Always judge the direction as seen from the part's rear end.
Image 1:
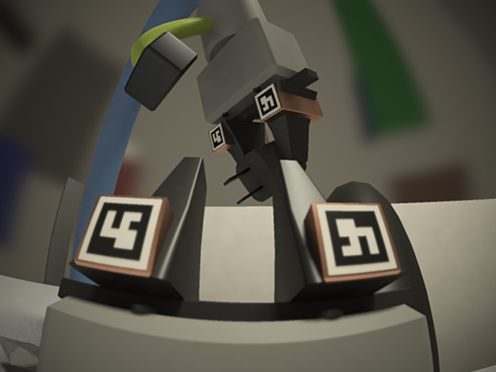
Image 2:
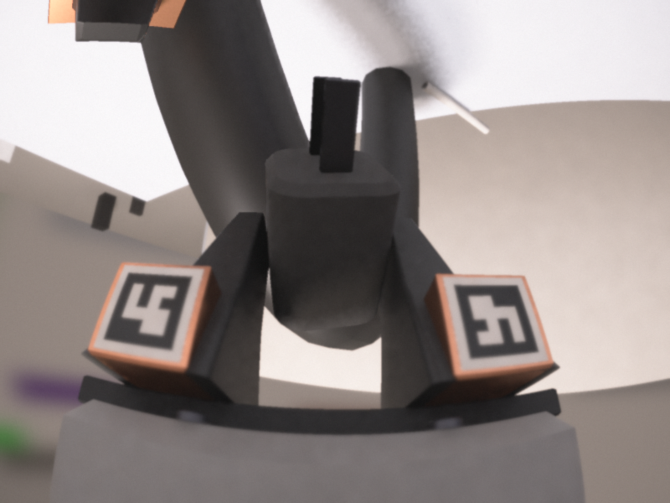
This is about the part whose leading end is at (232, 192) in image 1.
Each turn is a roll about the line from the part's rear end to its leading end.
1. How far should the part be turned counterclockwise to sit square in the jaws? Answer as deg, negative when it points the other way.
12
